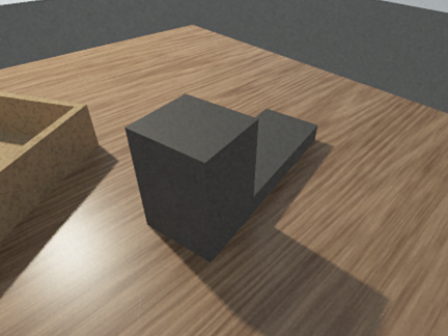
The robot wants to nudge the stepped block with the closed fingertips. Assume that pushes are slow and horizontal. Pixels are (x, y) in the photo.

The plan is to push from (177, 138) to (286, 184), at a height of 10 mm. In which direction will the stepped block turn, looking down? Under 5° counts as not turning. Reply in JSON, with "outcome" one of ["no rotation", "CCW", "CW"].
{"outcome": "CW"}
